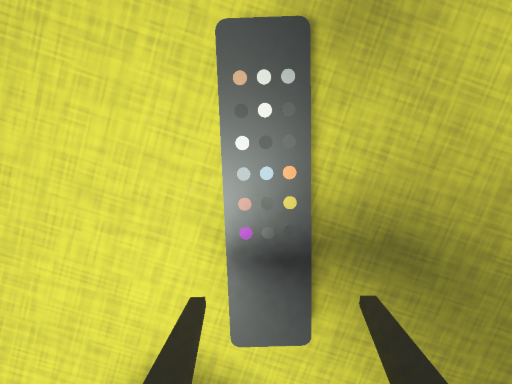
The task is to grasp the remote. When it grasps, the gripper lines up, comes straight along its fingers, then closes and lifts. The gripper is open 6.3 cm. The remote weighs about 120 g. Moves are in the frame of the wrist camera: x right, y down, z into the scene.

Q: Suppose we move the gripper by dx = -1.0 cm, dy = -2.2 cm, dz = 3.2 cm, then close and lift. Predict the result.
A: The fingers miss it, and close on air.

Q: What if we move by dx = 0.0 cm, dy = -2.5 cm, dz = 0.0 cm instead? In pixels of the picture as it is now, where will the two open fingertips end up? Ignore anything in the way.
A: [205, 239] and [359, 237]

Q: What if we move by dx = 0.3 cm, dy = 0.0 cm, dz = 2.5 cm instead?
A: [220, 281] and [348, 280]

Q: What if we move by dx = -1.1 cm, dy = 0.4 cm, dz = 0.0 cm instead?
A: [179, 311] and [333, 310]

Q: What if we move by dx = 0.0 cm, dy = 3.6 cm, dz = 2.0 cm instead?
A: [212, 360] and [344, 359]
